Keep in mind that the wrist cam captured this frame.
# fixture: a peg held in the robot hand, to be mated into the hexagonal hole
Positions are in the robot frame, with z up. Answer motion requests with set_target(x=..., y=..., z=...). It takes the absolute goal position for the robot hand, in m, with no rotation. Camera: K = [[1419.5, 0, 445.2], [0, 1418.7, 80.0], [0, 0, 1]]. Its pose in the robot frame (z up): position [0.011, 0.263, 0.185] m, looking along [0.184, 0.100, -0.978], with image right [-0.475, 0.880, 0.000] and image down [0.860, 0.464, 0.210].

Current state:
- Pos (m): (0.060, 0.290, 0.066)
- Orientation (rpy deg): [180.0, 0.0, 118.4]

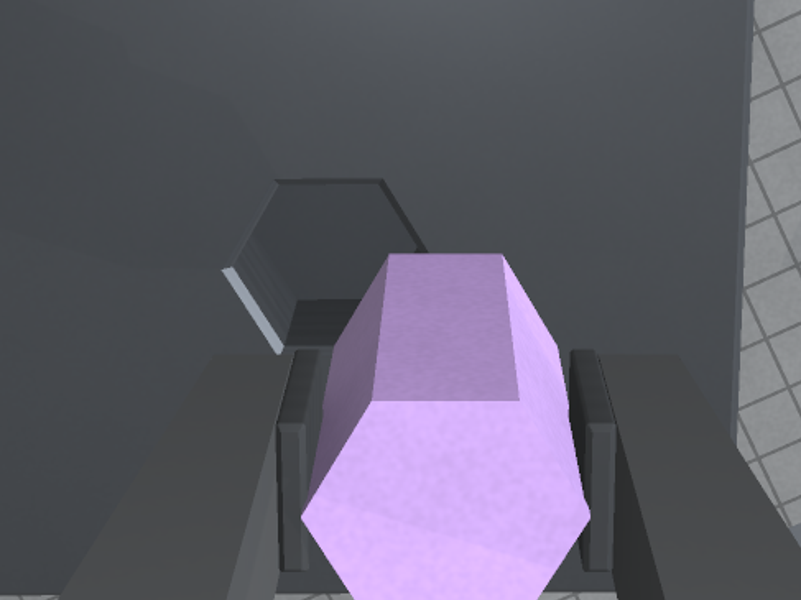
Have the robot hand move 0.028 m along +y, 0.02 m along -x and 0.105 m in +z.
set_target(x=0.040, y=0.318, z=0.171)
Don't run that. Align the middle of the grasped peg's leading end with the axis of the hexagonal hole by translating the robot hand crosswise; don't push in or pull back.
set_target(x=0.066, y=0.278, z=0.066)
